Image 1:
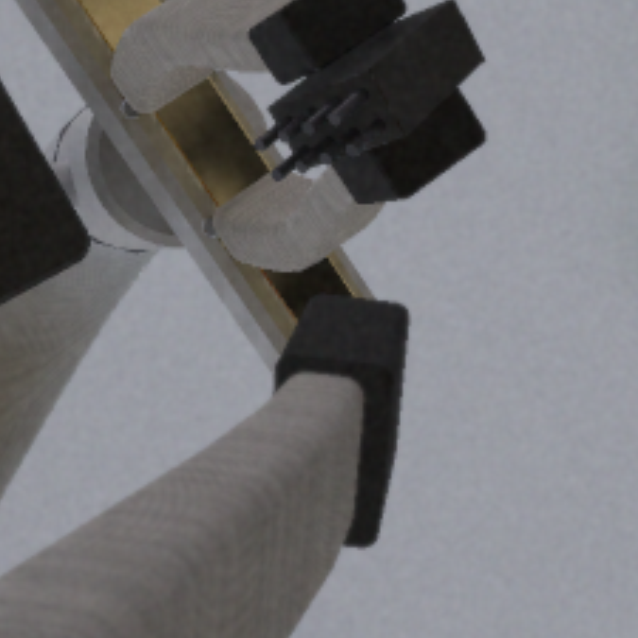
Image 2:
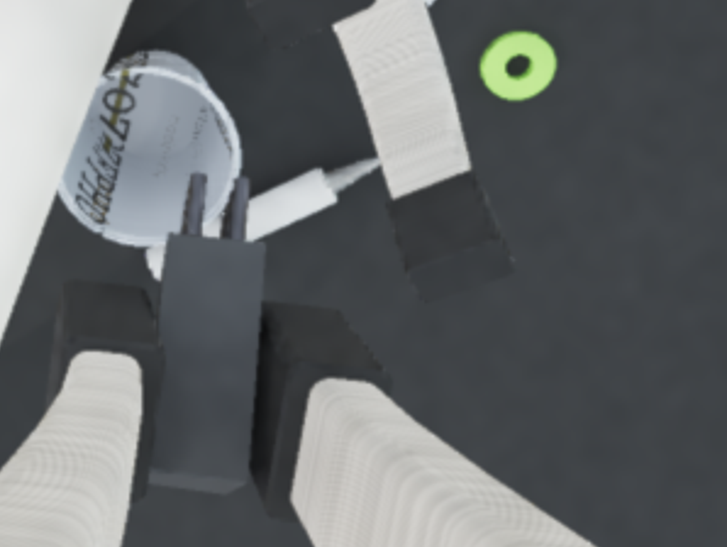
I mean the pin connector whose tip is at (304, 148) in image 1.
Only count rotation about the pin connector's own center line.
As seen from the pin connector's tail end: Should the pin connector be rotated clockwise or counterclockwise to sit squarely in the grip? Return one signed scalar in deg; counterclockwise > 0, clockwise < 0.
-6

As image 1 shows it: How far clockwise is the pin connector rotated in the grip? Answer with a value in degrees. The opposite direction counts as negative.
6

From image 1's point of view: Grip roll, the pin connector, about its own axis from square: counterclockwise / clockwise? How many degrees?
6° clockwise
